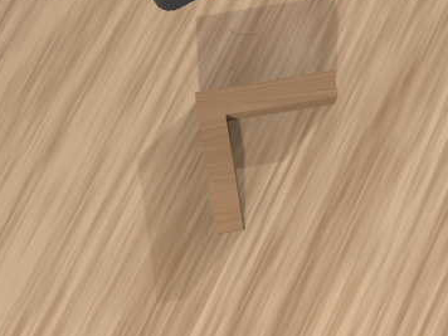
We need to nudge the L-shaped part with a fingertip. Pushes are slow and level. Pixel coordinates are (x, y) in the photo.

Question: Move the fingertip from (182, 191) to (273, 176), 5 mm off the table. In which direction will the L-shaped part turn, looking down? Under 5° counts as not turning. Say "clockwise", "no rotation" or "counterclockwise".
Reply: counterclockwise
